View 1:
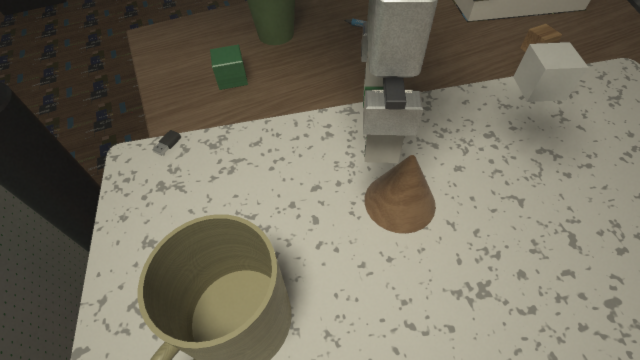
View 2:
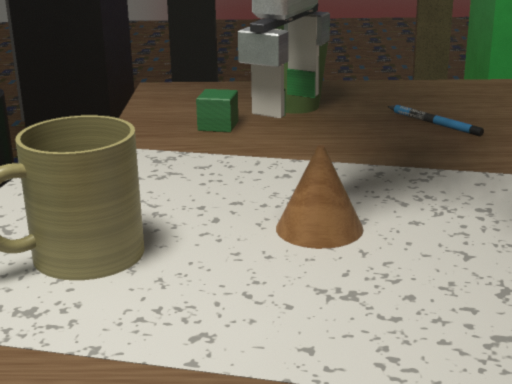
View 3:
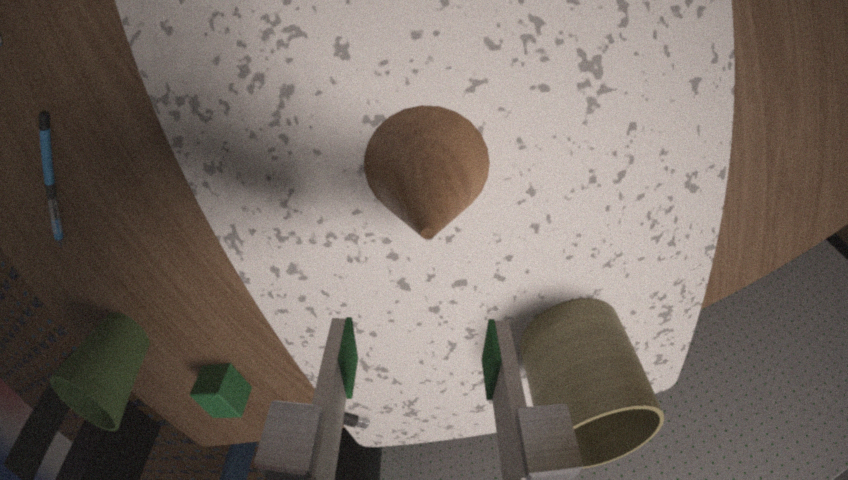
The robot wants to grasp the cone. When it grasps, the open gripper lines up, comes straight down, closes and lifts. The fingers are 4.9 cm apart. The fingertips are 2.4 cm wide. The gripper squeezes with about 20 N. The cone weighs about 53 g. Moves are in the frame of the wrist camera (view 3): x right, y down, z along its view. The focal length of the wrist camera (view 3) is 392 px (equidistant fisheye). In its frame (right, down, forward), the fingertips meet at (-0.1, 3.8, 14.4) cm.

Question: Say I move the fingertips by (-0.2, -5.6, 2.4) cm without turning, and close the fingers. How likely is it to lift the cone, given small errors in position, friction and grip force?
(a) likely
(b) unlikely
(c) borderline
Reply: c

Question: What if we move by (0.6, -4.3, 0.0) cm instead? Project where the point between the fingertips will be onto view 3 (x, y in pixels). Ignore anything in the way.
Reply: (437, 226)

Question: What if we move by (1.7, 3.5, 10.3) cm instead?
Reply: (448, 351)

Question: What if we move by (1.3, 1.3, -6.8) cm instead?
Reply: (474, 467)

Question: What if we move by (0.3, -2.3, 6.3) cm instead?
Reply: (425, 268)

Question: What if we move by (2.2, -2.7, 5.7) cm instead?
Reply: (464, 259)

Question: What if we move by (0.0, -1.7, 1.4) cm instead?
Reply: (419, 291)

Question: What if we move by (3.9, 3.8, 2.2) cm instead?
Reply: (505, 405)

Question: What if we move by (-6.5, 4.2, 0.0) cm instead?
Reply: (267, 427)
